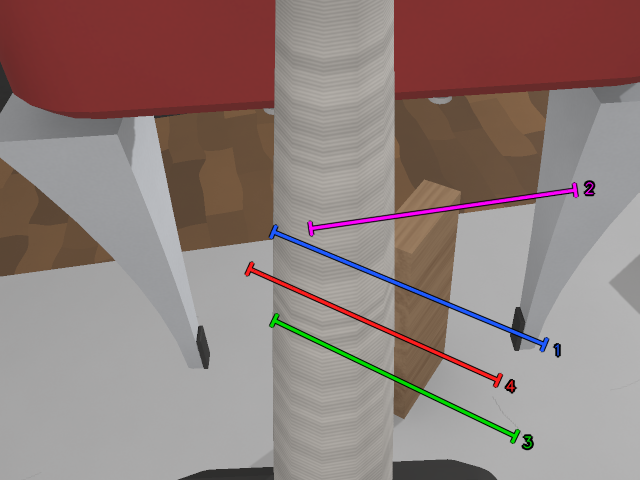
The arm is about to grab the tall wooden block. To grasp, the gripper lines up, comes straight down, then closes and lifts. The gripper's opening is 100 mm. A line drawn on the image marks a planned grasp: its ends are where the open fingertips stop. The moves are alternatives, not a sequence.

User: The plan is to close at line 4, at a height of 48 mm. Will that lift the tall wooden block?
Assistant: Yes.

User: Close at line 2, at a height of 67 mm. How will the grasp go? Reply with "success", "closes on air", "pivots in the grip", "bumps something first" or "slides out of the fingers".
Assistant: closes on air
